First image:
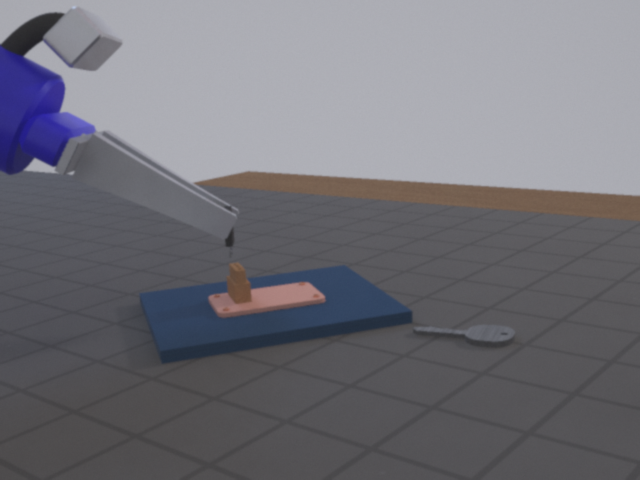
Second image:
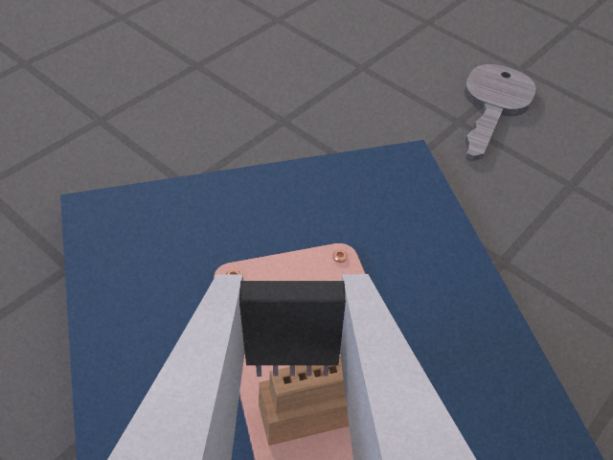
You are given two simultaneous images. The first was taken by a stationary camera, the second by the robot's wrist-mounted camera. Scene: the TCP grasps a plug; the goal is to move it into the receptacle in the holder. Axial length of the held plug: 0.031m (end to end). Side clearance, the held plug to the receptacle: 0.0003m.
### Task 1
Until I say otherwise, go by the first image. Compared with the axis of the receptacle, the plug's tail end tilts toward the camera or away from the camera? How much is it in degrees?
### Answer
2° away
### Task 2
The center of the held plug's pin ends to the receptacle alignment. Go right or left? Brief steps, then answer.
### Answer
Tip at (231, 255), receptacle at (237, 266)
Gap along the axis ≈ 5.8 mm
Pushed straight in, it lands at (232, 264)
Its miss has a component of 4.8 px left
Scale that way ≈ 1.57 px/mm
Offset = 4.8 / 1.57 = 3.1 mm
Final answer: Right
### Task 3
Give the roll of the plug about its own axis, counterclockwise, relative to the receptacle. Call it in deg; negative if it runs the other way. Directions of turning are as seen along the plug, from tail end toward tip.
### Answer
-15
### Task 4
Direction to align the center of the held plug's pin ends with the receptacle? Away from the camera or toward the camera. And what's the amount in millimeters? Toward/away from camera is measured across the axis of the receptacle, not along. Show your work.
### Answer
The first image: tip at (231, 255), receptacle at (237, 266)
The second image: tip at (292, 374), receptacle at (318, 372)
Let g be the gap along the axis, d the offset away from the first image's camera, and s the offset to the right in the first image
s ≈ -3.1 mm
In the first image it looks 7.2 mm out along the axis: 0.97 g + 0.25 d = 7.2
In the second image it looks -5.3 mm across the axis (right is positive): -0.97 d - 0.23 s = -5.3
Solving: g = 5.8 mm, d = 6.2 mm
Final answer: 6.2 mm toward
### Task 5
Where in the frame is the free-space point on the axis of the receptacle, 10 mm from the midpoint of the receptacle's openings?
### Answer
(235, 251)
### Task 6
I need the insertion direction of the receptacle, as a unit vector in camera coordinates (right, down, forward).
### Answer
[0.06, 0.97, 0.23]
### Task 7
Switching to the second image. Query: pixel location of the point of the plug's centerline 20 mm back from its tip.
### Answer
(292, 324)
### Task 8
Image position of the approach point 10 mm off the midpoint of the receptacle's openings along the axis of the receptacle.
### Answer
(321, 349)
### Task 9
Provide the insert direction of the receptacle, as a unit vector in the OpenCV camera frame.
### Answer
[-0.06, 0.64, 0.76]
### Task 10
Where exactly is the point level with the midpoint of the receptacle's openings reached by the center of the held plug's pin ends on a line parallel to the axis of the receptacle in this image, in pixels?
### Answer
(291, 386)
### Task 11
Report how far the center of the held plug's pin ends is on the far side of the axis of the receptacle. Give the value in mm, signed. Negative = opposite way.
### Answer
-4.2
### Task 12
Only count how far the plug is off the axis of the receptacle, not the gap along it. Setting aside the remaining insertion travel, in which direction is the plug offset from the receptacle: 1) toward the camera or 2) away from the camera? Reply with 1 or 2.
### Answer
1
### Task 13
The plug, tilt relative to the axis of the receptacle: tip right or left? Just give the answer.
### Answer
Right
